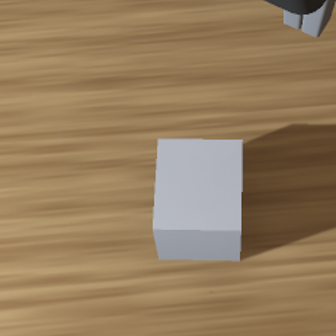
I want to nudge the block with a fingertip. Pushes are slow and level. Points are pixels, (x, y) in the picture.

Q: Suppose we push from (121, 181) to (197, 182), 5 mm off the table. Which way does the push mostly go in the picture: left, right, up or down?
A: right

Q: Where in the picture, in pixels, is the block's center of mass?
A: (199, 200)

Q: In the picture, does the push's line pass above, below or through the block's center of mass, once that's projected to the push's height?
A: Above it

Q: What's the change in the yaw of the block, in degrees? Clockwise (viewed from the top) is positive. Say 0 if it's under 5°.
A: 47
